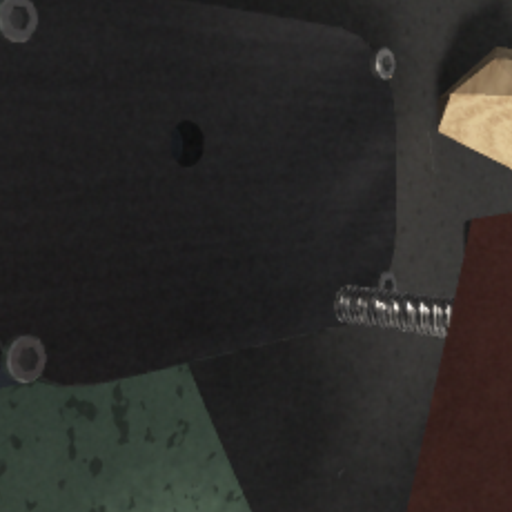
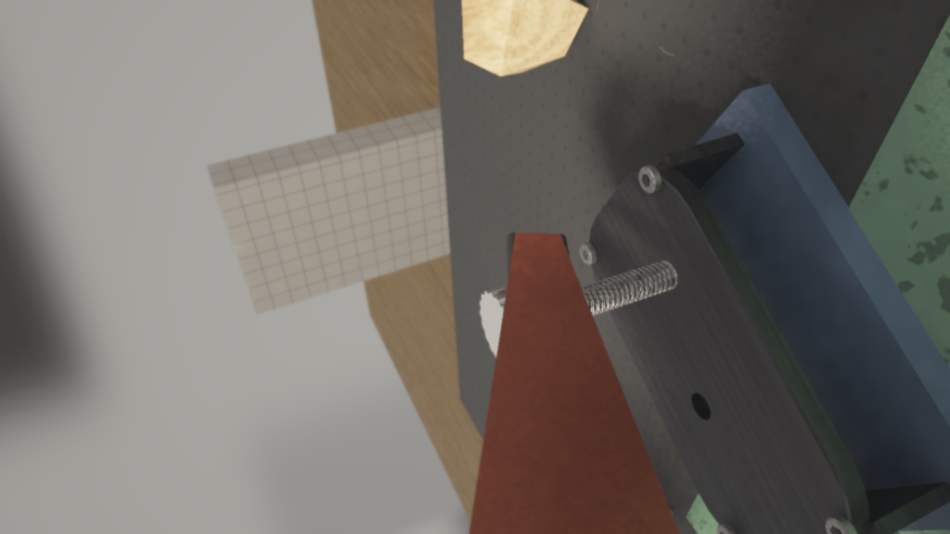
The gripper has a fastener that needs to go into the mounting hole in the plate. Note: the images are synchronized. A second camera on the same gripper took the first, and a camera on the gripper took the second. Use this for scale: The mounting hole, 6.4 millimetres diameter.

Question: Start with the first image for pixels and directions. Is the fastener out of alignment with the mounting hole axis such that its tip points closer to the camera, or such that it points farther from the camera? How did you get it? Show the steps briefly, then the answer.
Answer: If it were straight, the fastener would be seen about 53° from end-on
It's seen about 55° from end-on
Its back end leans 55 - 53 = 2° farther from the camera, so its tip points closer to the camera
So: Closer
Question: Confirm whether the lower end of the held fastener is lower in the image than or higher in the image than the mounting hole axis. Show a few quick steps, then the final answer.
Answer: Tip at x=344, y=303, mounting hole at x=187, y=143
Gap along the axis ≈ 7.2 mm
Pushed straight in, it lands at x=308, y=299
Its miss has a component of 150.9 px down in the image
Scale that way ≈ 6.84 px/mm
Offset = 150.9 / 6.84 = 22.1 mm
So: Lower
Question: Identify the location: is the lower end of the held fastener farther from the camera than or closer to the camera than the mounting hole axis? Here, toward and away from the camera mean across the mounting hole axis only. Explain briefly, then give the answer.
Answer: The first image: tip at x=344, y=303, mounting hole at x=187, y=143
The second image: tip at x=668, y=274, mounting hole at x=700, y=406
Let g be the gap along the axis, d the offset away from the first image's camera, and s the offset downward in the first image
s ≈ 22.1 mm
In the first image it looks 22.7 mm out along the axis: 0.68 g + 0.73 d - 0.1 s = 22.7
In the second image it looks -24.8 mm across the axis (down is positive): -0.99 d + 0.11 s = -24.8
Solving: g = 7.1 mm, d = 27.5 mm
So: Farther
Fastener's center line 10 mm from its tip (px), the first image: x=398, y=311
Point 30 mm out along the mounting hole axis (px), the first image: x=365, y=136
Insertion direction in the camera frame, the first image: [-0.85, -0.05, 0.52]
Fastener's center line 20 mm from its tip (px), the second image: x=579, y=303
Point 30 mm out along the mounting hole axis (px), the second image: x=582, y=458
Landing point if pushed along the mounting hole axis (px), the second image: x=698, y=263
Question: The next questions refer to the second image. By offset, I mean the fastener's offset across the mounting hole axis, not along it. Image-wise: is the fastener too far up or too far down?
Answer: Too far up
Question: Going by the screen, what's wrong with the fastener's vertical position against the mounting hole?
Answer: It's high
